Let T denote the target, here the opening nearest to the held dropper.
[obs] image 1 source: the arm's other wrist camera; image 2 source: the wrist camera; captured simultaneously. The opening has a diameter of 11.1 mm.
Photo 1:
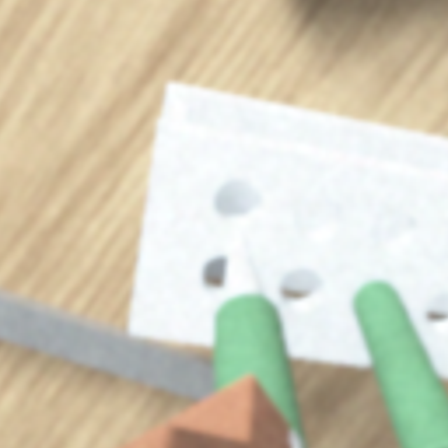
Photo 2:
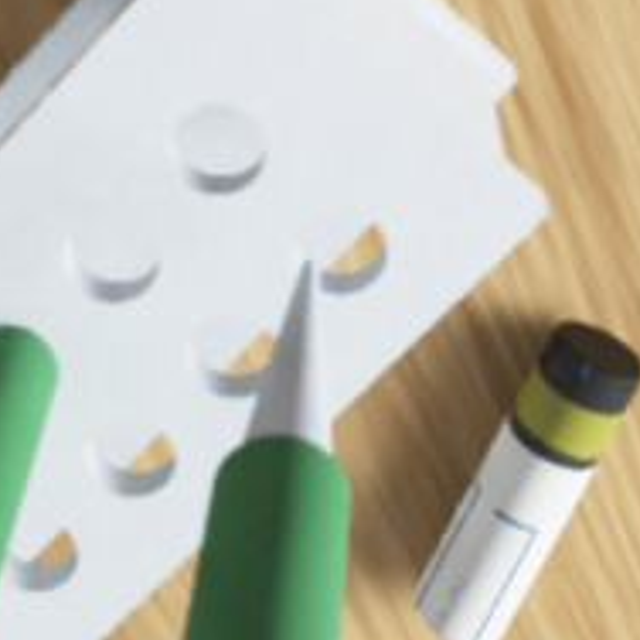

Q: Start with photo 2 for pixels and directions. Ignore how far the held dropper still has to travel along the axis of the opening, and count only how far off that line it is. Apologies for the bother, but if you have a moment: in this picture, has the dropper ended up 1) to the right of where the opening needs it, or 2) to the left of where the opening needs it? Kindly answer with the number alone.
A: 2
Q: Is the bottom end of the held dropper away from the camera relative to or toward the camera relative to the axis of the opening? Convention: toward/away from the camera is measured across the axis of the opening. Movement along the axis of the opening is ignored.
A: toward
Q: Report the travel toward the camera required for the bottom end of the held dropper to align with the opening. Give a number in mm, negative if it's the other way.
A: -2
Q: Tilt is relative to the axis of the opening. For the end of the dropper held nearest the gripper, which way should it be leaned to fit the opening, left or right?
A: right
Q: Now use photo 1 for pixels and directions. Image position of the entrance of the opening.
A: (237, 202)
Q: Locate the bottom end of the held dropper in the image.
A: (237, 233)
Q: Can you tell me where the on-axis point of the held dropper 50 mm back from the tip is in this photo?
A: (249, 342)
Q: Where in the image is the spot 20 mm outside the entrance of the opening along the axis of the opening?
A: (240, 232)
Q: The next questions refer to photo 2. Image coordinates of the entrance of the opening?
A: (340, 252)
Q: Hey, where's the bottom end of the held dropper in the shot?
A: (309, 267)
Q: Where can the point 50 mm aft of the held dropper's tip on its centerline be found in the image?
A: (274, 542)
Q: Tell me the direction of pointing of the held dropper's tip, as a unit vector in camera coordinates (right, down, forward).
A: [0.03, -0.36, 0.93]
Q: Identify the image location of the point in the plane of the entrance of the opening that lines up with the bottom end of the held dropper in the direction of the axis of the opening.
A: (310, 231)
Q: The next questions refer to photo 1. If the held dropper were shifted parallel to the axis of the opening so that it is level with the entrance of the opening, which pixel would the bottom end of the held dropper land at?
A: (236, 219)
